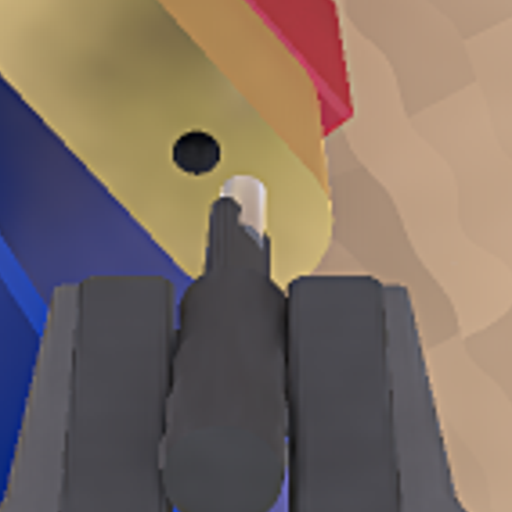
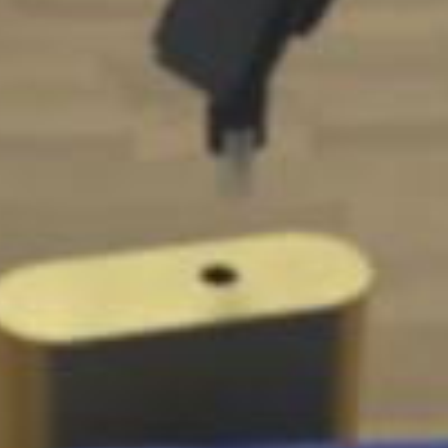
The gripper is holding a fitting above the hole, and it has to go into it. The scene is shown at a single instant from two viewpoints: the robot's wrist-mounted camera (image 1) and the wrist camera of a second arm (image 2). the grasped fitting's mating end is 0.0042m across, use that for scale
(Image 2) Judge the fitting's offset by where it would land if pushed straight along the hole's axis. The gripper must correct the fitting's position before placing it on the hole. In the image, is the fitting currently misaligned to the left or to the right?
To the right
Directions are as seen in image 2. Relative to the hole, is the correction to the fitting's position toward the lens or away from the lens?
Toward the lens
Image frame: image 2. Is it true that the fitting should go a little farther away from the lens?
No
